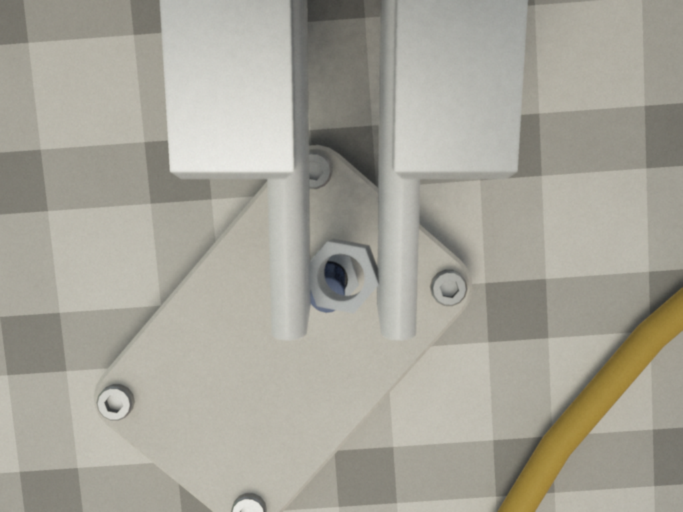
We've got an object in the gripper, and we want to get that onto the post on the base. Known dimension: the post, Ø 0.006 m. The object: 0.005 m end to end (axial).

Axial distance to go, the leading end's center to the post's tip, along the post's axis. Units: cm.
Can't tell exactly when looking along the axis: about 0.00 to 1.10 cm. A look from the side would help.

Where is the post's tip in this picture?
[326, 295]

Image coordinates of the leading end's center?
[346, 272]

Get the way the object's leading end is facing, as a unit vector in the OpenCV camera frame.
[0.17, -0.11, 0.98]

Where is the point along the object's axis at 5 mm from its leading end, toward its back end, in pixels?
[340, 277]

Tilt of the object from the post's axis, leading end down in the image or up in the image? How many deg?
0°

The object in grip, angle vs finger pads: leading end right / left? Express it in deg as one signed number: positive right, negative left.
+10

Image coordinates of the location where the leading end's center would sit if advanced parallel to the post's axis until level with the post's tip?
[346, 267]

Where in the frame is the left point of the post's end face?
[308, 295]

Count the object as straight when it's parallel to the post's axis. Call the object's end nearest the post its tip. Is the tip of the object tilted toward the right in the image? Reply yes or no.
yes

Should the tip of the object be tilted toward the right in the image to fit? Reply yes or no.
no

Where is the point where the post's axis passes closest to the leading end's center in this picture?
[325, 301]

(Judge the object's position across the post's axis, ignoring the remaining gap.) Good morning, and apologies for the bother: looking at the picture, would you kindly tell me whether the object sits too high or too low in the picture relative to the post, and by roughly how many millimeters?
Too high, by 4.4 mm

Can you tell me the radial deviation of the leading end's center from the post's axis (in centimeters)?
0.54 cm
